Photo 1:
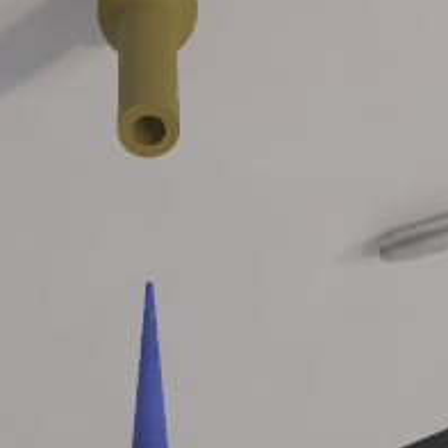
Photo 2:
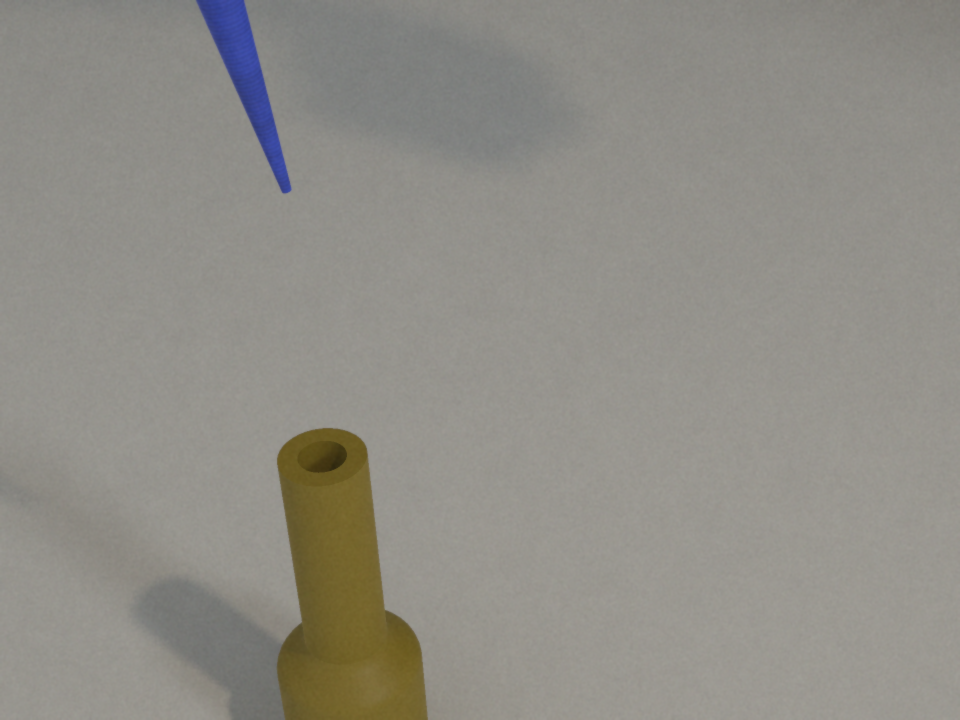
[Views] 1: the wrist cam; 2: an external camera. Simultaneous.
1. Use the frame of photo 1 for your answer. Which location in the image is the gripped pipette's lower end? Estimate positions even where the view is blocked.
[149, 283]

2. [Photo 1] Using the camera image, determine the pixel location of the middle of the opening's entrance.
[148, 130]

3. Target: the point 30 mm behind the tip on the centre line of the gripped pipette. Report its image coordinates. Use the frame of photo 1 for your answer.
[149, 442]

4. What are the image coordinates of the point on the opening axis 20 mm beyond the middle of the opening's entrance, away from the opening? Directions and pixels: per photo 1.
[149, 200]

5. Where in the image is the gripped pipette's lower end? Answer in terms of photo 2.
[286, 190]

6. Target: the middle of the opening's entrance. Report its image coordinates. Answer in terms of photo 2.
[322, 456]

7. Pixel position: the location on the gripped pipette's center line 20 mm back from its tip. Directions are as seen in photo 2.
[234, 39]

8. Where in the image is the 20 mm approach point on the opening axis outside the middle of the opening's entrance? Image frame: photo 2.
[306, 335]

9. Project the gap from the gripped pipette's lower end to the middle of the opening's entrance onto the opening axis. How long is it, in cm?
4.1 cm

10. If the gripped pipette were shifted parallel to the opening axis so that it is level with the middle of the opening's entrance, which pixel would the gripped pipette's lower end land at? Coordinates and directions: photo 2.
[322, 455]

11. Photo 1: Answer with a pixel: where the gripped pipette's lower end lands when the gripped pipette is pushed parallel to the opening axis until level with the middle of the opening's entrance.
[148, 130]

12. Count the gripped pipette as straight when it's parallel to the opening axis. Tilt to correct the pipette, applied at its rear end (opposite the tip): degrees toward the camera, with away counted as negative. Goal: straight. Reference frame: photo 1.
10.1°

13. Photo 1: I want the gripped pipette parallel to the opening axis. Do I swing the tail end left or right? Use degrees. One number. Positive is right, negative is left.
0.4

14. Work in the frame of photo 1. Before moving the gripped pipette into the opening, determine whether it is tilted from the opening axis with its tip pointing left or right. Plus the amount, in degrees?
right, 0.4°
